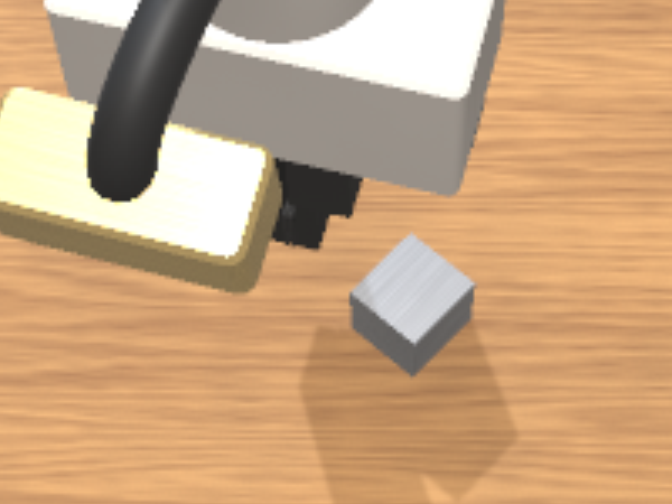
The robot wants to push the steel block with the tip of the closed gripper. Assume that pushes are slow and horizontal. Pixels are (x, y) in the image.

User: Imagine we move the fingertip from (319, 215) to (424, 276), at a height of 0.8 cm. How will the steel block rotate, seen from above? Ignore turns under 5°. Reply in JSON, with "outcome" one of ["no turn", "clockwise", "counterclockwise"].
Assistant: {"outcome": "clockwise"}
